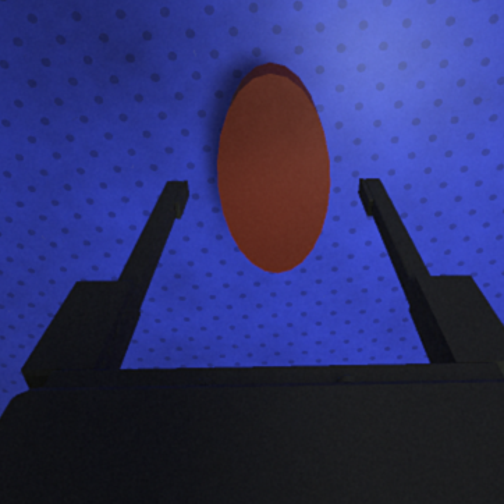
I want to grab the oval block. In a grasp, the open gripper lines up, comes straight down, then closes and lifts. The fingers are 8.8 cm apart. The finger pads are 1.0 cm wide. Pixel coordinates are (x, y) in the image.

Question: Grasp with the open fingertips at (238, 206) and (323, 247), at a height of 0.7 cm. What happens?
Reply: A finger hits the oval block on the way in.
